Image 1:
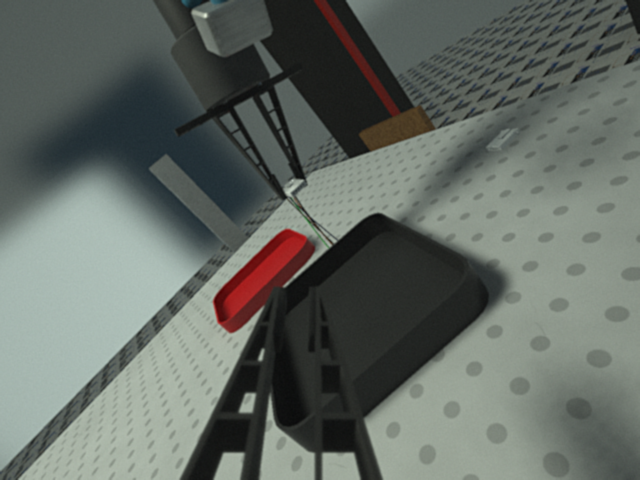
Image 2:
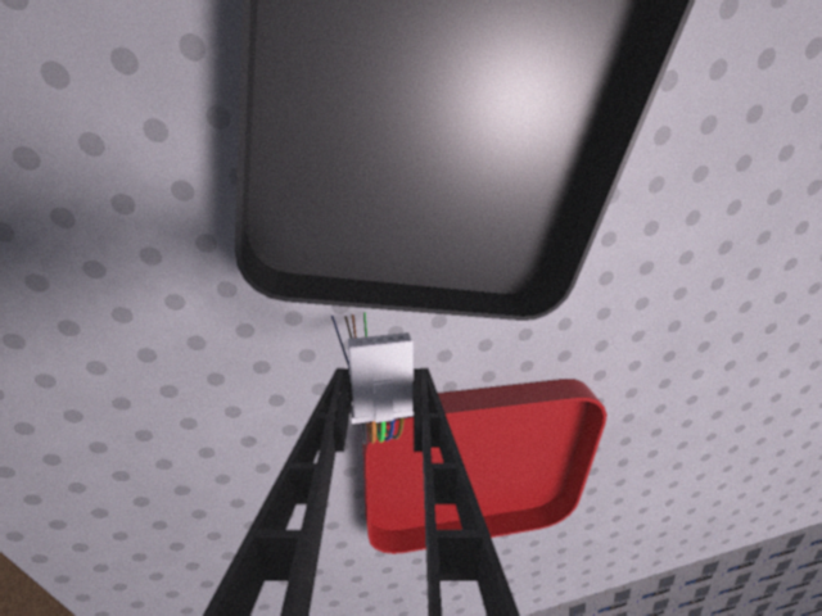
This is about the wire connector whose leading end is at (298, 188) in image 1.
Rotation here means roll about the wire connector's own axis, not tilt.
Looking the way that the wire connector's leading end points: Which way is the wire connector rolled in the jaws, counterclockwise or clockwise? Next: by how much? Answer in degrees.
11.0 degrees clockwise

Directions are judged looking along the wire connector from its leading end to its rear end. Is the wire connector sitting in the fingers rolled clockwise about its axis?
No

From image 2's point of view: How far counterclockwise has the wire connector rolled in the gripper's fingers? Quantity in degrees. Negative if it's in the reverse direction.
11.0

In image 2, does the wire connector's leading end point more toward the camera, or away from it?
Toward
